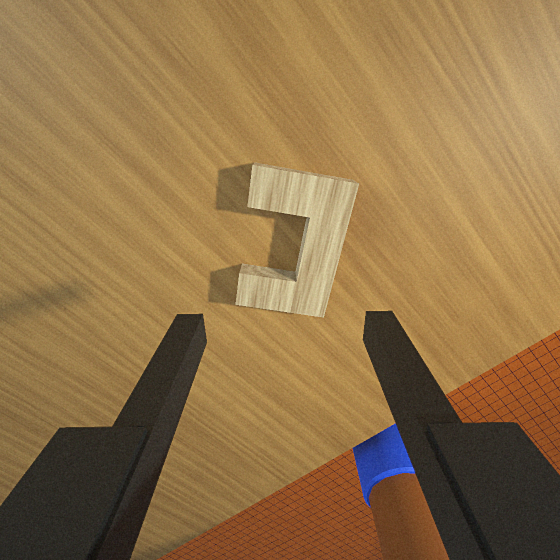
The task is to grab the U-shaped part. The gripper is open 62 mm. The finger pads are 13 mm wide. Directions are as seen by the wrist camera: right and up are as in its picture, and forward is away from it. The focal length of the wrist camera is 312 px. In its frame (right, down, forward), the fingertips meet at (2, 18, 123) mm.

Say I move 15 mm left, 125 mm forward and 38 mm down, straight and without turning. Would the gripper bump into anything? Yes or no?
No

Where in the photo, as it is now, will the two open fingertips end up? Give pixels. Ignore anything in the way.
(224, 350) and (302, 349)

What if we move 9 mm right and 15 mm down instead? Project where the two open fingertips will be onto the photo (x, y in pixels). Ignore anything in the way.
(228, 365) and (386, 363)
